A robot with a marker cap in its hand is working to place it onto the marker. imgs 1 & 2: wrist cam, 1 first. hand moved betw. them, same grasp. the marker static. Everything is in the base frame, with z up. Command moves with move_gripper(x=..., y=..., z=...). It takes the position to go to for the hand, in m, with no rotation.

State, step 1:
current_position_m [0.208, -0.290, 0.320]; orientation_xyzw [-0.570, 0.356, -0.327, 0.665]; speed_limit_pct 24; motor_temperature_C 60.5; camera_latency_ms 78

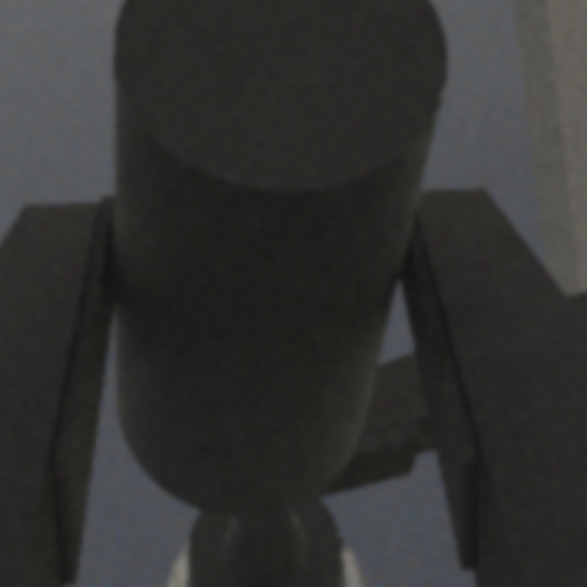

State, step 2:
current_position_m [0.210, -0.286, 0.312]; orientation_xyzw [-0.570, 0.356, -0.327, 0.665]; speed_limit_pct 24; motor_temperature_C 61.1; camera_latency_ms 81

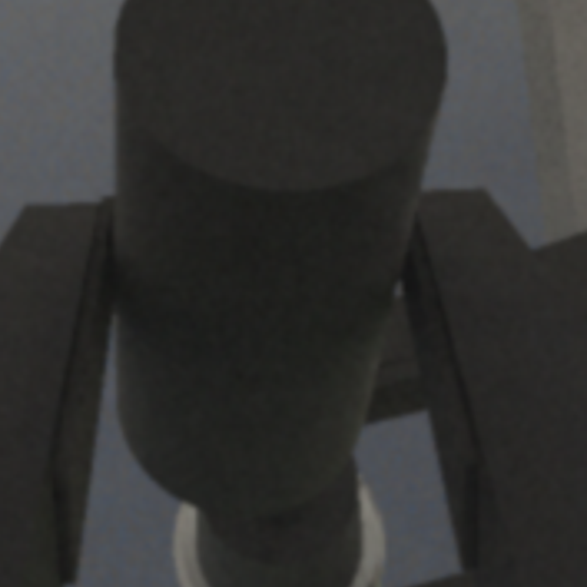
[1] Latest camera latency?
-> 81 ms
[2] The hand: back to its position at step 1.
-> move_gripper(x=0.208, y=-0.290, z=0.320)
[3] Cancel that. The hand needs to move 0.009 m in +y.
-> move_gripper(x=0.210, y=-0.277, z=0.312)
